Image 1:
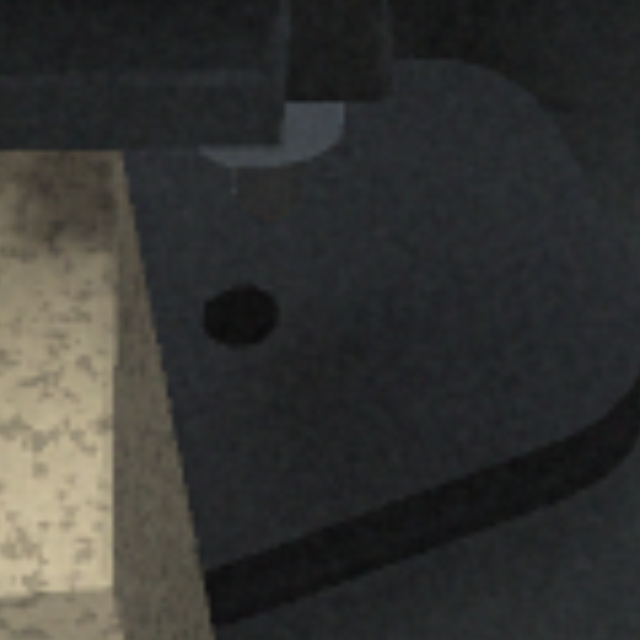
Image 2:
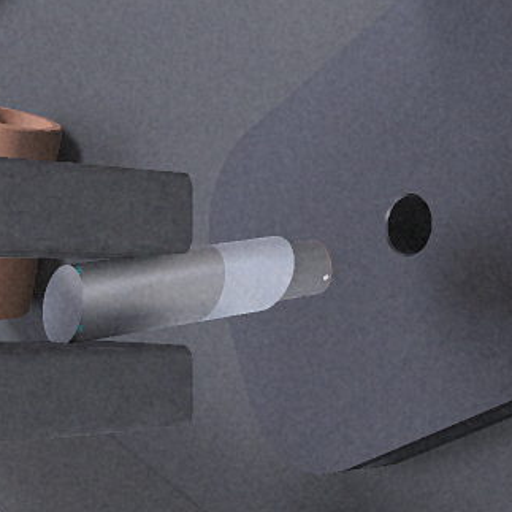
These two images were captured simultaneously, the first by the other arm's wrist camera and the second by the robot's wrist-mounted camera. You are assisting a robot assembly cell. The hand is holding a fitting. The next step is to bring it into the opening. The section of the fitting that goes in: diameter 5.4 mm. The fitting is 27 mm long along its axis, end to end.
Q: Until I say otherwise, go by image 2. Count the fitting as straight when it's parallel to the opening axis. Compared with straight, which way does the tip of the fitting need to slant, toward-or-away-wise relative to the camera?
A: Away from the camera

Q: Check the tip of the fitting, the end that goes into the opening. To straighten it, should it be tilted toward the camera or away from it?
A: Away from it

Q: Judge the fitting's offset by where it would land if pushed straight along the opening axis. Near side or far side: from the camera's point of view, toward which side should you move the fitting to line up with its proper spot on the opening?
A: Near side

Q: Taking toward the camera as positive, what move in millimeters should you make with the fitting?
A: 2.4 mm

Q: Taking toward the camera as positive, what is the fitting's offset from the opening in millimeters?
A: -2.4 mm

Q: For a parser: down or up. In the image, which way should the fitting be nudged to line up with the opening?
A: up

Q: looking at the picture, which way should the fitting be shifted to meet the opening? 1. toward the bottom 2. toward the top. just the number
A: 2

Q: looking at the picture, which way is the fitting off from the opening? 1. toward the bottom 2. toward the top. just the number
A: 1

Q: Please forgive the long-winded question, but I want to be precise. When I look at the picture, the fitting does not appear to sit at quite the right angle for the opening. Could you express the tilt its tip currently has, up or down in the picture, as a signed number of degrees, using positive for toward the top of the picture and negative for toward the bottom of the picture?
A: +8.9°

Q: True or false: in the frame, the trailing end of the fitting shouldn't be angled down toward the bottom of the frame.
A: True
